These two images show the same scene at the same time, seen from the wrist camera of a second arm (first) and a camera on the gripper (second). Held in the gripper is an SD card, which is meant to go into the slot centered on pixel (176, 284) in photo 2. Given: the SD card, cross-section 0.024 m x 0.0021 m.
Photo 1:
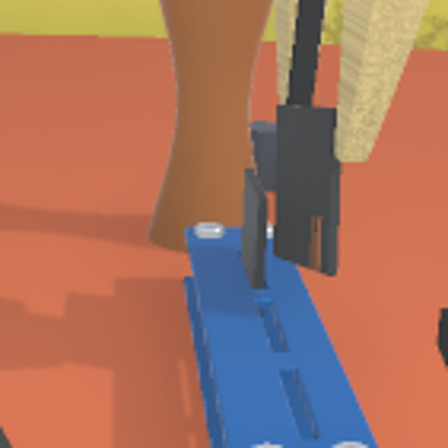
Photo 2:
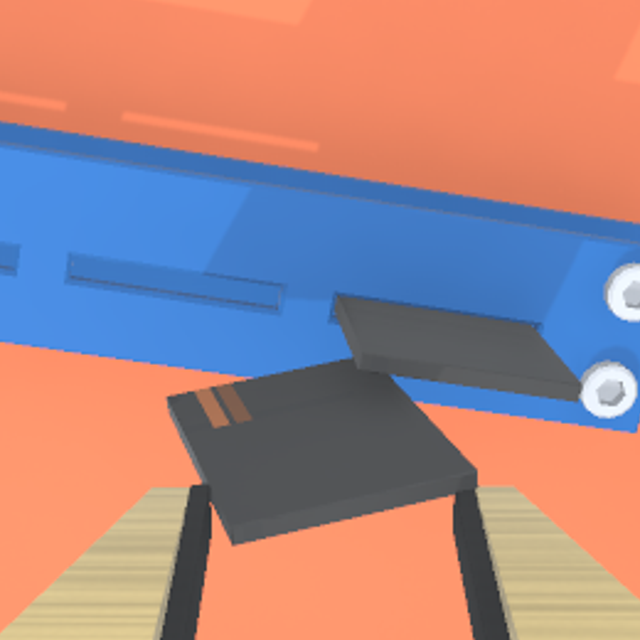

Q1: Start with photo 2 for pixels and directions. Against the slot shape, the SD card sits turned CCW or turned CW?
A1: CCW
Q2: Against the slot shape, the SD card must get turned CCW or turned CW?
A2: CW
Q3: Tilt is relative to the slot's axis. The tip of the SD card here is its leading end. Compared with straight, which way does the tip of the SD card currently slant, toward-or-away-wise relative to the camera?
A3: Toward the camera
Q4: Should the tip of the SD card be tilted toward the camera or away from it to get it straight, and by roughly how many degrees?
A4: Away from the camera, 3°
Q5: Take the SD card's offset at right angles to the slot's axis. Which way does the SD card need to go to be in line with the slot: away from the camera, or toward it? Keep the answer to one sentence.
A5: It needs to go toward the camera.
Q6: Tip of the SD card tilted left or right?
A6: Left
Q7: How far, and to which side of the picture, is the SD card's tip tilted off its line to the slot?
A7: 10° to the left
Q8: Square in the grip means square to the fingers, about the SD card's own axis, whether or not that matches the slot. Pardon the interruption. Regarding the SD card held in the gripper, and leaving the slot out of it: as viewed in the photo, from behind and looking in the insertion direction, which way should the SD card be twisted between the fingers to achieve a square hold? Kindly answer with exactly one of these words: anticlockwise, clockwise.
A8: clockwise
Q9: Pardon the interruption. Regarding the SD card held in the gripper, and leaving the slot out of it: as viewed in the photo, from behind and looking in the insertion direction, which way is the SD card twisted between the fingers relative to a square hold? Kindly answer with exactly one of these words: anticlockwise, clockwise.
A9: anticlockwise
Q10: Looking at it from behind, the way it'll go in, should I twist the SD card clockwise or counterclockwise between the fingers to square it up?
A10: clockwise
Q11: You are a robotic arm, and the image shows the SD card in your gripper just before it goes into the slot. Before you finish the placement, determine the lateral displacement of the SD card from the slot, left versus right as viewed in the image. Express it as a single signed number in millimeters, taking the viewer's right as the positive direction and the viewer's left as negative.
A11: +9 mm
